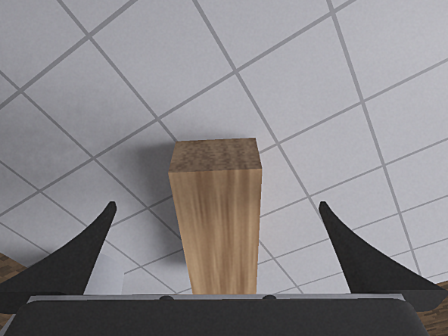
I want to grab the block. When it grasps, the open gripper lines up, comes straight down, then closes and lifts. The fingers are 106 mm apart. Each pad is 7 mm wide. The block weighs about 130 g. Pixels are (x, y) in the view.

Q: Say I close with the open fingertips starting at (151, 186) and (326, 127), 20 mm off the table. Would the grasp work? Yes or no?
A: No
